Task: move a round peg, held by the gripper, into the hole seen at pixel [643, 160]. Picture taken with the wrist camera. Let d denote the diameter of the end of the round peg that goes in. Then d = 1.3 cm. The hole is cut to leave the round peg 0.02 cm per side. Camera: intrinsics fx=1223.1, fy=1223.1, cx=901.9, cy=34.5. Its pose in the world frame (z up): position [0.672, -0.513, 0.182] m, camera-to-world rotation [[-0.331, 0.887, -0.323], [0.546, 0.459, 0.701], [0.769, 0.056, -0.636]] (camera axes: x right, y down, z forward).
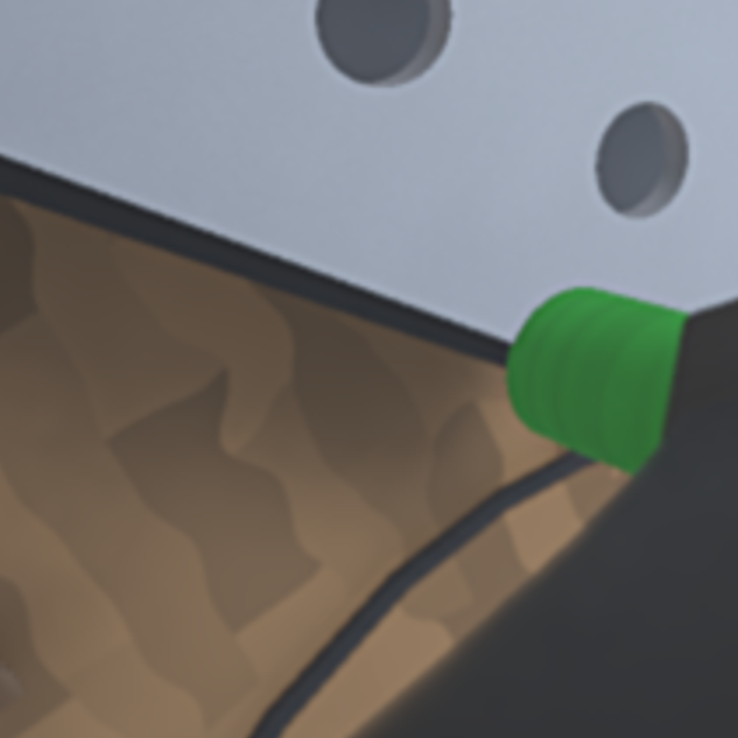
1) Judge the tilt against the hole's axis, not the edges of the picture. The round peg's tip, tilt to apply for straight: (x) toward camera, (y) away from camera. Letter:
x

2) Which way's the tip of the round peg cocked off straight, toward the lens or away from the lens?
Away

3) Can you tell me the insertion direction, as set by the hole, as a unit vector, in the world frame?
[0.00, 0.00, -1.00]

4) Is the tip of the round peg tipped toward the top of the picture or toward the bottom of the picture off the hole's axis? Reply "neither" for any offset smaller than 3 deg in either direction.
neither

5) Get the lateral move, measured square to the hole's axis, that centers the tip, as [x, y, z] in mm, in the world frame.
[-22.8, 16.0, 0.0]

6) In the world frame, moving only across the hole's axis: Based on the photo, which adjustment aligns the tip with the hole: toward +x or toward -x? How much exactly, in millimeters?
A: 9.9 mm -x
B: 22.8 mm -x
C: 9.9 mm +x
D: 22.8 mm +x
B

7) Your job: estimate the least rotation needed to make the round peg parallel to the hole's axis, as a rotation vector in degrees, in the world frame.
[-4, 1, 0]

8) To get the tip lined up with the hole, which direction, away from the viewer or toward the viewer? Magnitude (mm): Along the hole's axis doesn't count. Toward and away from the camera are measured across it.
Away, 18.9 mm

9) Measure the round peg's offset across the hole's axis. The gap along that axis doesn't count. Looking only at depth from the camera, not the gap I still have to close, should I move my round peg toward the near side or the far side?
Toward the far side.
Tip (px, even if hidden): [565, 359]
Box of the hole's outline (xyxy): [595, 101, 688, 219]
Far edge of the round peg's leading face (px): [612, 367]
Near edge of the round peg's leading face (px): [515, 350]
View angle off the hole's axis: 39 deg
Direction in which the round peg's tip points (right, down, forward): [-0.74, -0.01, 0.68]
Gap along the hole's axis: 21.1 mm
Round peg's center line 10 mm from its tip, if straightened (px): [638, 386]
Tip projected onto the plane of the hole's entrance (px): [438, 310]
